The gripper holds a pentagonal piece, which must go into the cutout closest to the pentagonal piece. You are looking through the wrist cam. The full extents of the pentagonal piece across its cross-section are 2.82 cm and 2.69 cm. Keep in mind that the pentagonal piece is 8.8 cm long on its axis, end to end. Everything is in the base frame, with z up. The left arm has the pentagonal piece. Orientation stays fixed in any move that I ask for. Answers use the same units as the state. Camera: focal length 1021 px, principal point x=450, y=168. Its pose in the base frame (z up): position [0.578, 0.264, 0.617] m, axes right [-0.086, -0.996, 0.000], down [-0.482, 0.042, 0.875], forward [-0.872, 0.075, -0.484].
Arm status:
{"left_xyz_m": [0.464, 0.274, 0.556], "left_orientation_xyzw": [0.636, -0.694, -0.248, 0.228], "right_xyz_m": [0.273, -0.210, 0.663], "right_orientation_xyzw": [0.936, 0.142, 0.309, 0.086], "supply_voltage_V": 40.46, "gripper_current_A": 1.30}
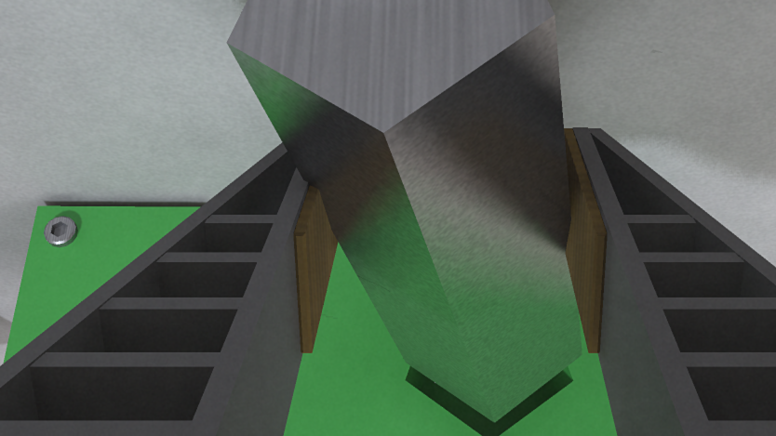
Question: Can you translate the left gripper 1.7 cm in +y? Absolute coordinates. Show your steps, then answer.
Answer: Now at [0.464, 0.274, 0.556]
Move by [0.000, 0.017, 0.000]
x: 0.464 + 0.000 = 0.464
y: 0.274 + 0.017 = 0.291
z: 0.556 + 0.000 = 0.556
So: [0.464, 0.291, 0.556]
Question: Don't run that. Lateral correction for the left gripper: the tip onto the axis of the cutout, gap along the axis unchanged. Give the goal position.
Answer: [0.464, 0.274, 0.556]
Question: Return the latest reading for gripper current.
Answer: 1.30 A
